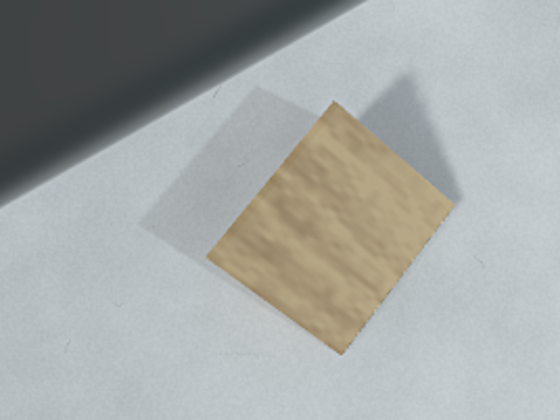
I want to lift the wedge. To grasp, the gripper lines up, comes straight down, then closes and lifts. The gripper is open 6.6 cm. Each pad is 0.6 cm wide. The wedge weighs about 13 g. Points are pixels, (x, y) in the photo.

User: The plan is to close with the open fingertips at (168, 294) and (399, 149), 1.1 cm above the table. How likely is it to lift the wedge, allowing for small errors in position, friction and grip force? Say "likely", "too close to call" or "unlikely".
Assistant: too close to call
